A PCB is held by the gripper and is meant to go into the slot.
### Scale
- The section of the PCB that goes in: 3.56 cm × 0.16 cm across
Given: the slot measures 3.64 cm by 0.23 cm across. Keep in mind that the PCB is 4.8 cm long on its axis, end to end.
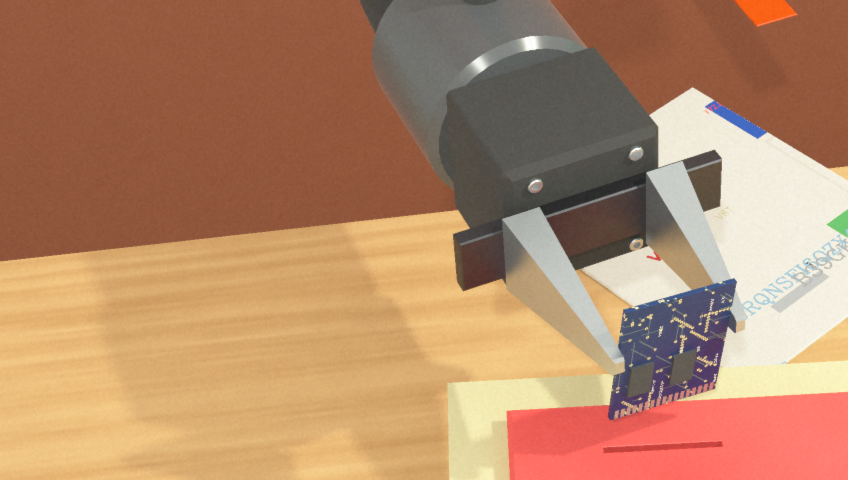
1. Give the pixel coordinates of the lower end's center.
(661,403)
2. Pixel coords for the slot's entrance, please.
(662,446)
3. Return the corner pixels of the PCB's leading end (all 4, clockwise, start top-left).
(607,417), (712,385), (715,389), (609,421)
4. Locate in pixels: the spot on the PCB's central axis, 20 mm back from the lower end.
(669,359)
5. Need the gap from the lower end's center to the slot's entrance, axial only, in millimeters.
16.0
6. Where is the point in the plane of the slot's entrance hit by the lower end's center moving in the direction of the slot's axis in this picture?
(661,438)
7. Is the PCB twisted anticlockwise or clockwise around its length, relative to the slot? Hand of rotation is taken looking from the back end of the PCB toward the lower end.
anticlockwise
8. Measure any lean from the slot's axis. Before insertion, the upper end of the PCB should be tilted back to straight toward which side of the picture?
Left
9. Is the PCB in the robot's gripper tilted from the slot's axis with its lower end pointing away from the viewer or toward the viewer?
away
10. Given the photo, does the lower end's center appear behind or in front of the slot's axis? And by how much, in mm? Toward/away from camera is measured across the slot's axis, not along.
3.4 mm behind
